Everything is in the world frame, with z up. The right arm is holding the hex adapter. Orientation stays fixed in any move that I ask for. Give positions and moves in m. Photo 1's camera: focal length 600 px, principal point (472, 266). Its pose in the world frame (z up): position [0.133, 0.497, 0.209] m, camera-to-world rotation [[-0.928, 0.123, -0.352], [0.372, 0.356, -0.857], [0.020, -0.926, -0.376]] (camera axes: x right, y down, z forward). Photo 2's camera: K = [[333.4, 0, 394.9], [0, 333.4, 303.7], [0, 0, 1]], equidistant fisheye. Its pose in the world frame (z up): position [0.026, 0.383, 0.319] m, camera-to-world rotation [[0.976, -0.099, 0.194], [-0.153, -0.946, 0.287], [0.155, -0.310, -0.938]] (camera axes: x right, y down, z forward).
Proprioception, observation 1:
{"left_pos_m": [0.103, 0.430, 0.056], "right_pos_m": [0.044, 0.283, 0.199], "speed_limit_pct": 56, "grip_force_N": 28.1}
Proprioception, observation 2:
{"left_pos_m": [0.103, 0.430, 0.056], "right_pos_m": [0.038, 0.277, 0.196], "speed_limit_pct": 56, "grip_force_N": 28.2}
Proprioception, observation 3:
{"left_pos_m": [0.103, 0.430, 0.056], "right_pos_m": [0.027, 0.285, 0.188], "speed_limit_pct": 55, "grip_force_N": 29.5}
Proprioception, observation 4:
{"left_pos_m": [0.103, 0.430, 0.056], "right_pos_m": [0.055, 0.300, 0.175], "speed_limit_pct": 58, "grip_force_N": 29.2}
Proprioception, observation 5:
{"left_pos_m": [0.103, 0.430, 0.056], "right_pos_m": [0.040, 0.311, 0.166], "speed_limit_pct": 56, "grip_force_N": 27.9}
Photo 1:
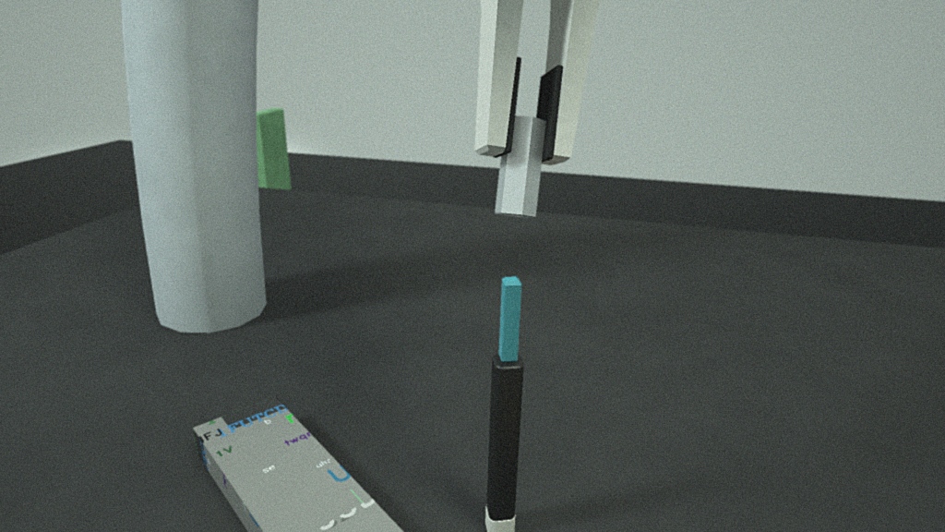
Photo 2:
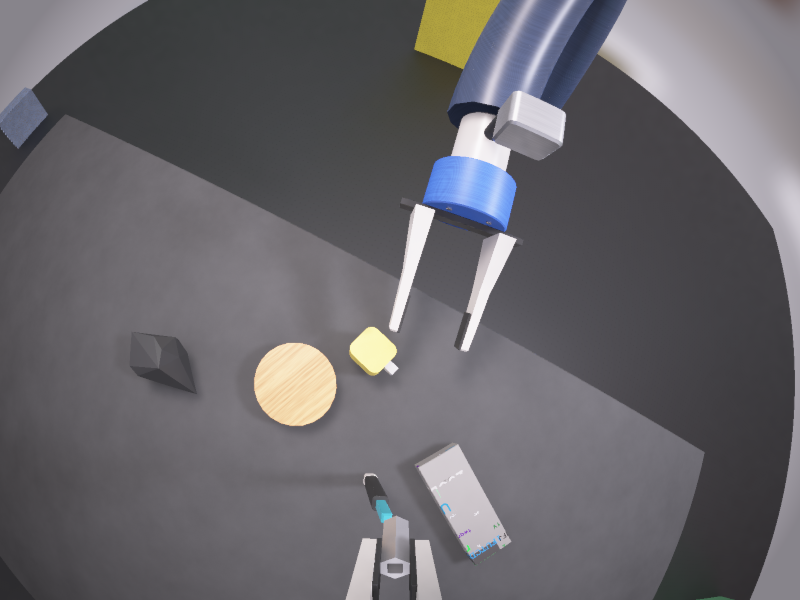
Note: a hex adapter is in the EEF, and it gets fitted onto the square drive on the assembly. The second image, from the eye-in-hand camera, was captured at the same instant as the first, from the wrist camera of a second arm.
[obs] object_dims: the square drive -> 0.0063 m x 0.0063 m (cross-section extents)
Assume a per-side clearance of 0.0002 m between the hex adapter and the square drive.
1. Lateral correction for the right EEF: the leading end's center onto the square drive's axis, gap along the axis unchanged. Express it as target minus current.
[-0.002, -0.004, 0.000]

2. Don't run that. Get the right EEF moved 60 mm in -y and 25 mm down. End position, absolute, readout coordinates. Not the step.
[0.040, 0.251, 0.141]
